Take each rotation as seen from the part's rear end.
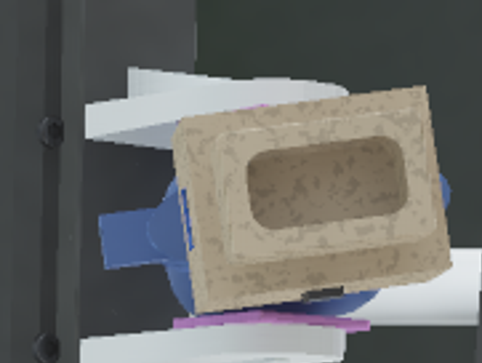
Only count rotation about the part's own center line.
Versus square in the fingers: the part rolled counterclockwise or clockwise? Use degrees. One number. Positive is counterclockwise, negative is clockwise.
-9

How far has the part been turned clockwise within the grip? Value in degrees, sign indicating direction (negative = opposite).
9
